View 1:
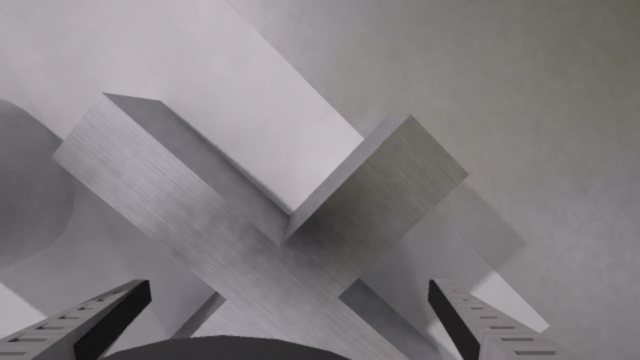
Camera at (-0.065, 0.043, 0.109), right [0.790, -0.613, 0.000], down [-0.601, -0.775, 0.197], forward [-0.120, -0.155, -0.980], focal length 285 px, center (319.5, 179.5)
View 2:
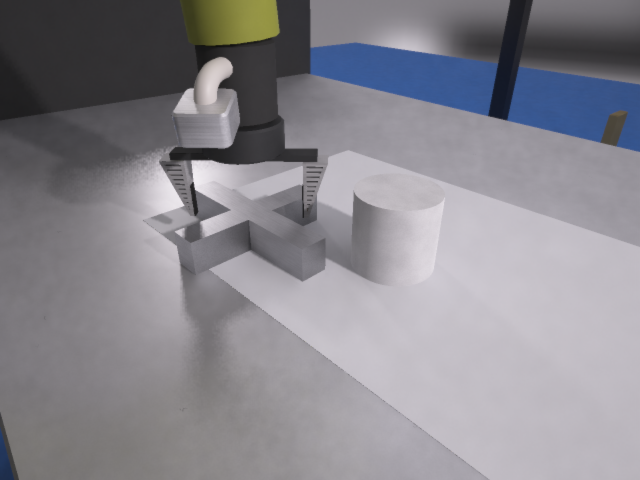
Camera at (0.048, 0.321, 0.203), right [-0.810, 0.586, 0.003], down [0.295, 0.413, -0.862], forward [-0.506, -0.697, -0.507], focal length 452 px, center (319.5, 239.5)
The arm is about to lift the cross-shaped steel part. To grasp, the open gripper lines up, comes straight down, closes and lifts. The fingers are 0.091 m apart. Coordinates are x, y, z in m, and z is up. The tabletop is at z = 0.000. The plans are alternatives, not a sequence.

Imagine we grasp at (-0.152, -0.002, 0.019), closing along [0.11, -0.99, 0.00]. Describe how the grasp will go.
It swings in the fingers, since they grip too far from its center of mass.

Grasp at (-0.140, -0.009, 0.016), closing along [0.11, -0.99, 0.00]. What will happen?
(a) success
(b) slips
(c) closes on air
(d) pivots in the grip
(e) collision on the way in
d

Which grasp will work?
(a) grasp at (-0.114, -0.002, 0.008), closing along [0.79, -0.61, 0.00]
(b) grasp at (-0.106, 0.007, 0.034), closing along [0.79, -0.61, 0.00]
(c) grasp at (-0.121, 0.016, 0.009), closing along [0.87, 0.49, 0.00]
(a)

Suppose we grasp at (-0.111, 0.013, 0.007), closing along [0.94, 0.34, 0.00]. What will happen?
A finger hits the cross-shaped steel part on the way in.
